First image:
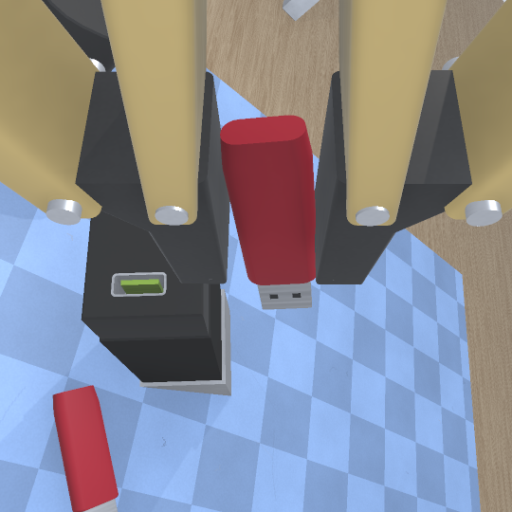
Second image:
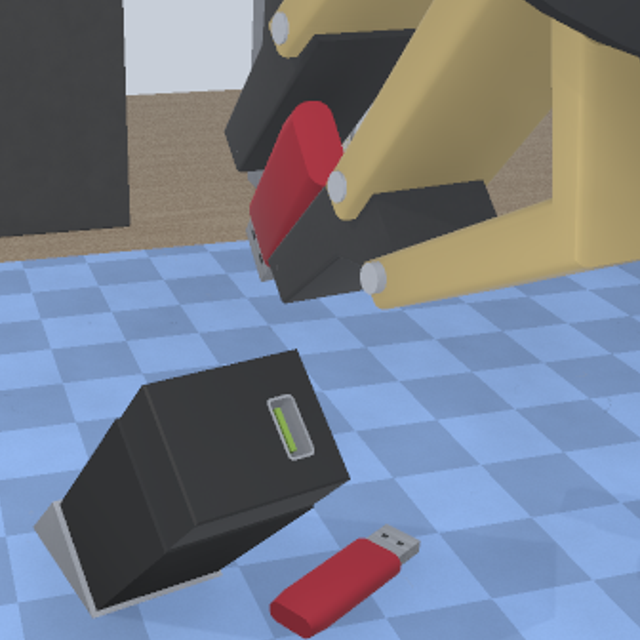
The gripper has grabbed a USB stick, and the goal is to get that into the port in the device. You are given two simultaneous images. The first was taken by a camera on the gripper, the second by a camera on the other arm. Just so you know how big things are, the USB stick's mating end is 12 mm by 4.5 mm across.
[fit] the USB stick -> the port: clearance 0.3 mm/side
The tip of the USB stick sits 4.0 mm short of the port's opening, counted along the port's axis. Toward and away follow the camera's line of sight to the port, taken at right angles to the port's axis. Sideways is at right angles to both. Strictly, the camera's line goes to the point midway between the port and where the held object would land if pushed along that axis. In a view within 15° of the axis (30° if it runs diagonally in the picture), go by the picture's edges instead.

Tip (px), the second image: [262, 253]
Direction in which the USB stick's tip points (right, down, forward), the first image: [0.12, 0.60, 0.79]
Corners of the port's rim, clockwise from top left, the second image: [269, 401], [290, 396], [312, 452], [291, 458]
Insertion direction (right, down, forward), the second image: [-0.31, 0.31, 0.90]

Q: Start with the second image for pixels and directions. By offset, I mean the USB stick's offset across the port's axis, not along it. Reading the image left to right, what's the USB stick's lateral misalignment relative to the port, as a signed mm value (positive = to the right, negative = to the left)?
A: -28.3 mm

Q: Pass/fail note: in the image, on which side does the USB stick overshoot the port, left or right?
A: Left
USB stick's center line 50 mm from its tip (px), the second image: [318, 147]
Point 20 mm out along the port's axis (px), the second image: [334, 388]

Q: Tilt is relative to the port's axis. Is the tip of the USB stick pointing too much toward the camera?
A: No

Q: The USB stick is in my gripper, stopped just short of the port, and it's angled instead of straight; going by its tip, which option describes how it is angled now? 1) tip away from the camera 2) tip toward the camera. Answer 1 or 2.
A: 1
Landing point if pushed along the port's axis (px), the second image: [255, 263]
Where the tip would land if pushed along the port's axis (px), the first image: [286, 306]
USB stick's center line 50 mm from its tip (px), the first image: [263, 136]
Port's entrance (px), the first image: [138, 284]

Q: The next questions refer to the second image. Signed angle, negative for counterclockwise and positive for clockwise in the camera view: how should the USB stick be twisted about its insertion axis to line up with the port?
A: -3°

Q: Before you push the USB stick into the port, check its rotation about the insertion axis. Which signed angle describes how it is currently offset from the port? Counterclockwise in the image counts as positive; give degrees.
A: -3°
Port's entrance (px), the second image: [290, 426]
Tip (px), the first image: [287, 301]

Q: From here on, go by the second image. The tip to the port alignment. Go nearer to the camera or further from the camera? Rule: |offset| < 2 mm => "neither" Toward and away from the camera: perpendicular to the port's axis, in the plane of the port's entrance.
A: Nearer
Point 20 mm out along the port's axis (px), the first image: [121, 252]
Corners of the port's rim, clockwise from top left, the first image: [114, 275], [164, 274], [163, 293], [113, 294]
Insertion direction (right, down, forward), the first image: [-0.01, 0.37, 0.93]

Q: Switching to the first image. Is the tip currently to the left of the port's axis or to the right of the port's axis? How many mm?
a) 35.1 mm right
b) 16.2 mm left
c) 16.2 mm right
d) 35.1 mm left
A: a

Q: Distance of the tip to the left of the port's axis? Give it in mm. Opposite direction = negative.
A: -35.1
